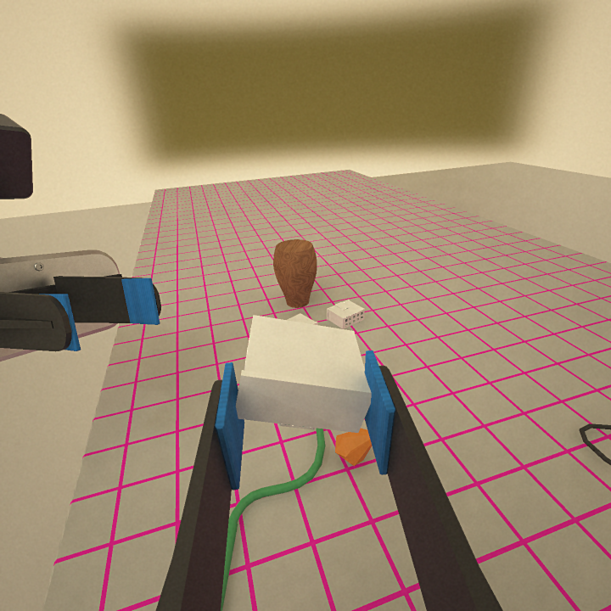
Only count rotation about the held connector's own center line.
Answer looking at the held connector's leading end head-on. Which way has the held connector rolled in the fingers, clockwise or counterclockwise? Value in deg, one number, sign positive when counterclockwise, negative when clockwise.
15
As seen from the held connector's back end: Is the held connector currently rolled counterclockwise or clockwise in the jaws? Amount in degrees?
clockwise, 15°
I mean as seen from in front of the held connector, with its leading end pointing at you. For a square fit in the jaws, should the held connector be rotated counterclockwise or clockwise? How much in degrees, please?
clockwise, 15°
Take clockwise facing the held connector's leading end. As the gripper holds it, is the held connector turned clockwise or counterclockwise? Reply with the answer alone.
counterclockwise
